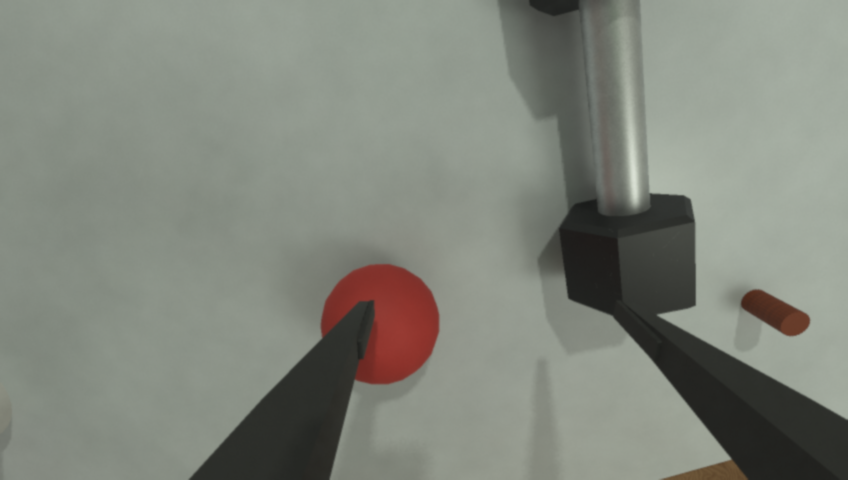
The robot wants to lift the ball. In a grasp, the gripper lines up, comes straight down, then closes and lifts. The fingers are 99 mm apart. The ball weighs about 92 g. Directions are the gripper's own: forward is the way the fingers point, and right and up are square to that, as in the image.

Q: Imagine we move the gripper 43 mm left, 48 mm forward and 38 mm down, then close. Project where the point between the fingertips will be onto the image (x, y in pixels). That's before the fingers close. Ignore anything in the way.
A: (400, 325)

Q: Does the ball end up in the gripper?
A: Yes.

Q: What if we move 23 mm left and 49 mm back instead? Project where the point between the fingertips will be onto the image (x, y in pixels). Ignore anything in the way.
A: (443, 391)
